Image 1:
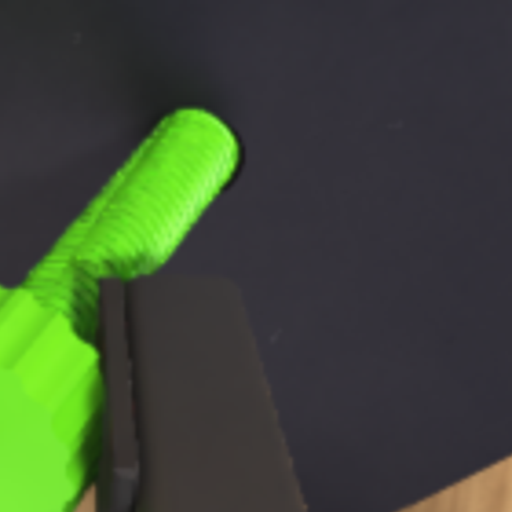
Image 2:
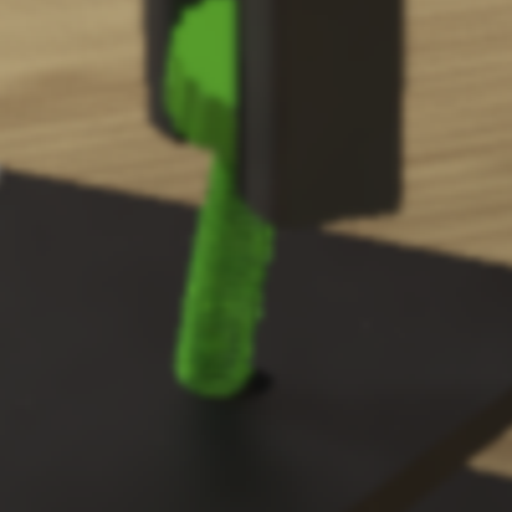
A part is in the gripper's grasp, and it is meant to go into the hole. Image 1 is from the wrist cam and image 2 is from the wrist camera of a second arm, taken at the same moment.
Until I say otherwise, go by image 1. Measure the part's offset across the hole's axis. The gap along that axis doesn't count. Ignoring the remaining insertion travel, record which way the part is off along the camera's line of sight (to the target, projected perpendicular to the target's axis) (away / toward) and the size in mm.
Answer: Toward, 2 mm
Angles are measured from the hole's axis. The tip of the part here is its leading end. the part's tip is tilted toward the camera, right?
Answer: no
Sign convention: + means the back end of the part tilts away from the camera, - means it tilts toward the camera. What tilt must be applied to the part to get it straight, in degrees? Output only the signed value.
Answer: +6.6
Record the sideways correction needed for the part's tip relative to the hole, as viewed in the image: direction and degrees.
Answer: Left, 25.3°
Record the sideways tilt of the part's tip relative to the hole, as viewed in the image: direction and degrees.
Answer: Right, 25.3°
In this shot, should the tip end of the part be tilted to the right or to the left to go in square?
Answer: It should be tilted to the left.
